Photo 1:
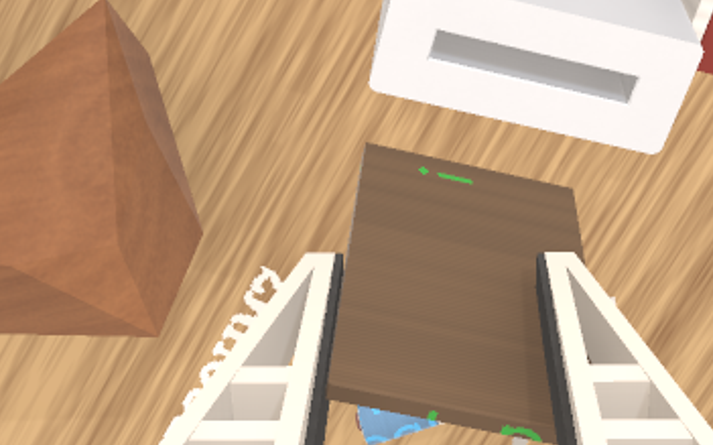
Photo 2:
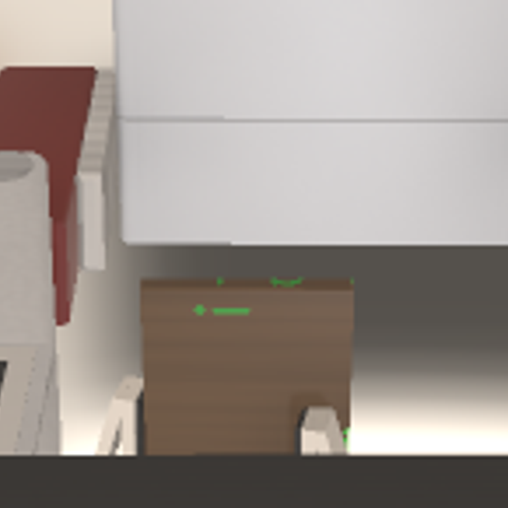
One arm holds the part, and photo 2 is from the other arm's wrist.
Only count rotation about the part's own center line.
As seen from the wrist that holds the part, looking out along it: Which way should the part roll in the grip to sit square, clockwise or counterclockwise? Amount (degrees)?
Counterclockwise, 15°
